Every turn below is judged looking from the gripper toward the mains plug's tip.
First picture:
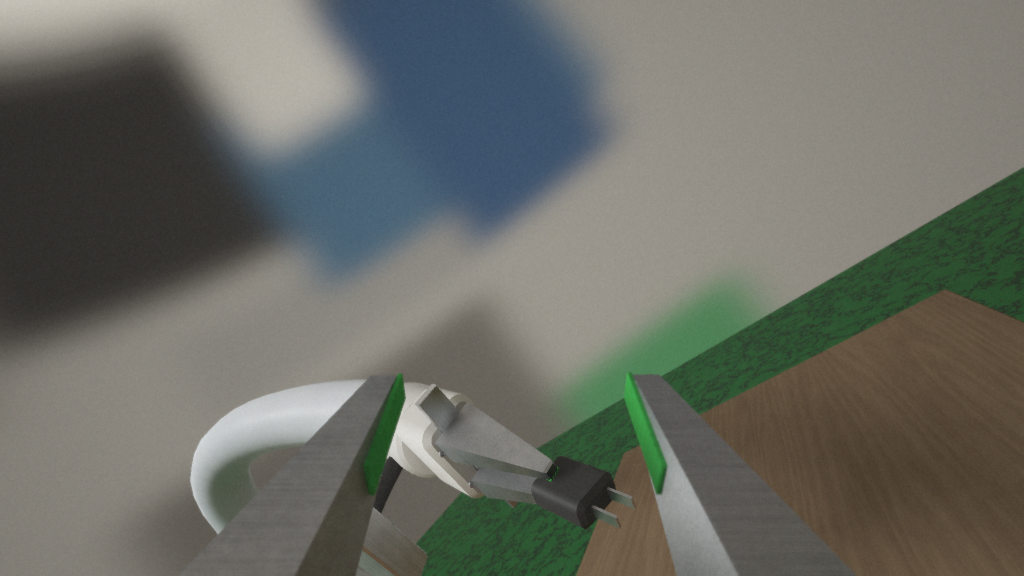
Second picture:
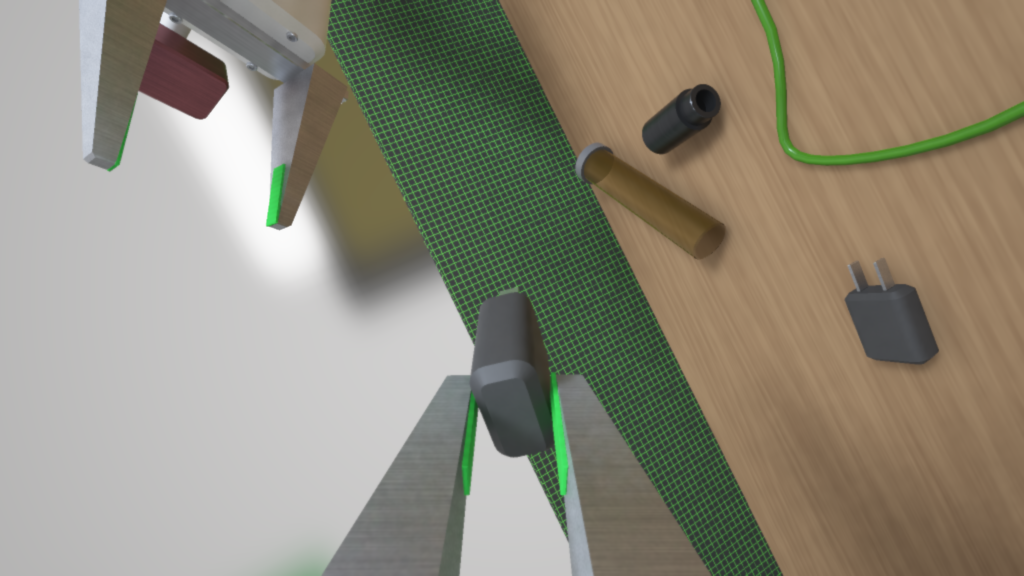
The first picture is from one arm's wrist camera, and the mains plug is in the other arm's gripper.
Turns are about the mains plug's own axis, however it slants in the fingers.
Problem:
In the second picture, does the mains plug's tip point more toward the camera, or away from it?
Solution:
Away

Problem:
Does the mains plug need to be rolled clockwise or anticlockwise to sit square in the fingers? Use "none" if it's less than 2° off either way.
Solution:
Clockwise
